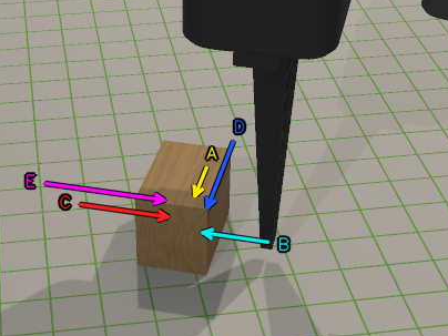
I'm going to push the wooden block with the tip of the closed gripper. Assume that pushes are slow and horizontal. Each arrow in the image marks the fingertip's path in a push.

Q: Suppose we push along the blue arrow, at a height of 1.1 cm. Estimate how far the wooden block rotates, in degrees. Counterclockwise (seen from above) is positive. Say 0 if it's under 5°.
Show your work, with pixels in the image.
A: The push goes from [233, 141] to [207, 207].
In the image, it goes mostly down.
The center of mass is at [184, 206]. Projected to the push's height, it's at [184, 217].
The push's line passes right of the center of mass.
Pushing down, right of the center of mass, turns it clockwise.
Answer: -12
